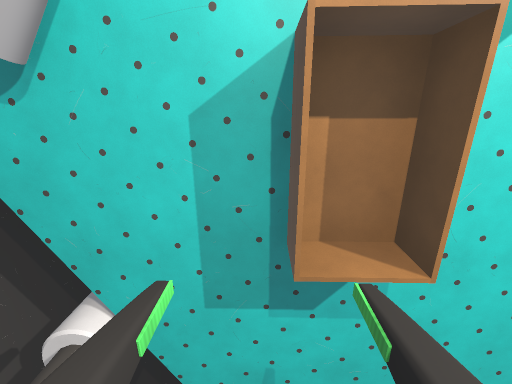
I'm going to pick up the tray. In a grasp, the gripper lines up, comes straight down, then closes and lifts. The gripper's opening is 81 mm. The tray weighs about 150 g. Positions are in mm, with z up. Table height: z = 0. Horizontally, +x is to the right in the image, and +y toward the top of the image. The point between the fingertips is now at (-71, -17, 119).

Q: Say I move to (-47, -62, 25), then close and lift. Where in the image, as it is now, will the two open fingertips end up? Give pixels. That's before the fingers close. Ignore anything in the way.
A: (243, 257) and (336, 258)

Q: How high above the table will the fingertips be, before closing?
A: 25 mm

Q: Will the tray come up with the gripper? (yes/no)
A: no
